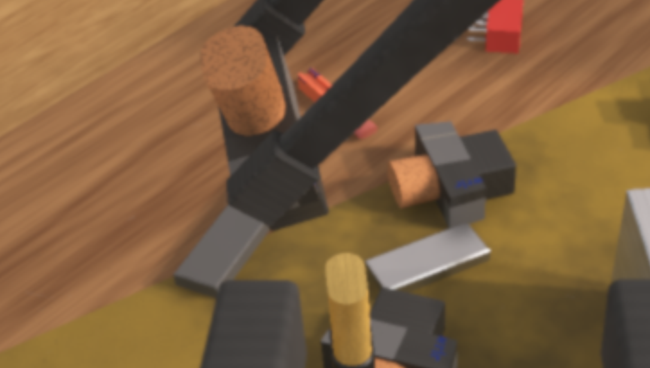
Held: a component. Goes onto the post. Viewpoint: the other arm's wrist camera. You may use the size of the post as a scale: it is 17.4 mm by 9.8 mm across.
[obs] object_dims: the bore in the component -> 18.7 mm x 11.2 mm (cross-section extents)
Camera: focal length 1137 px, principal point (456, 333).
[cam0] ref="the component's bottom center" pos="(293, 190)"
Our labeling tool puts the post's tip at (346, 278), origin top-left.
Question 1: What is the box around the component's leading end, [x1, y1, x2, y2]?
[257, 149, 330, 233]
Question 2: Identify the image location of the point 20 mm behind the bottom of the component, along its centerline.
(268, 134)
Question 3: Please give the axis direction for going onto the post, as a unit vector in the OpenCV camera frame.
[-0.02, 0.65, 0.76]
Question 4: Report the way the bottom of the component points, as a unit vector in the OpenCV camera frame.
[0.17, 0.54, 0.82]
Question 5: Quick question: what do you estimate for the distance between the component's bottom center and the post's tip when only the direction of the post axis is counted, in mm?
14.1
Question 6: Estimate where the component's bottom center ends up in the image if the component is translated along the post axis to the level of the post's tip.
(298, 231)
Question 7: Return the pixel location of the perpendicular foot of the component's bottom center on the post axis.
(342, 237)
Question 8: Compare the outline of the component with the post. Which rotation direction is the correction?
Clockwise
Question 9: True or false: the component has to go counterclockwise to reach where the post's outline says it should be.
False.
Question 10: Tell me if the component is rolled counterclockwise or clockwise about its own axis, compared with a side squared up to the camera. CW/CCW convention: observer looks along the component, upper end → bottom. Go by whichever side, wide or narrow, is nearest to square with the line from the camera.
clockwise
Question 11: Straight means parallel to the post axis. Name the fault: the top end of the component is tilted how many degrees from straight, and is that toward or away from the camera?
6 degrees toward the camera
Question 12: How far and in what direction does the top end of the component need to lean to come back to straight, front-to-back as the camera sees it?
6° away from the camera
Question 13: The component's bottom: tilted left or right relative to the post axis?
right
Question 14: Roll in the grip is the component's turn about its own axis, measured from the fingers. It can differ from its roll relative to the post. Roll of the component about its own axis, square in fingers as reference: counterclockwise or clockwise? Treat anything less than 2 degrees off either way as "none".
counterclockwise
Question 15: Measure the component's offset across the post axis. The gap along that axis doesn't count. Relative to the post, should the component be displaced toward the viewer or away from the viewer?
Toward the viewer
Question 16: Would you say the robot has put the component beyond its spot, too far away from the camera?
Yes
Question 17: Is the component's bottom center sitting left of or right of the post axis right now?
left
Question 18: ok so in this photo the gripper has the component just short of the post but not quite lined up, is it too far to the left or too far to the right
too far to the left
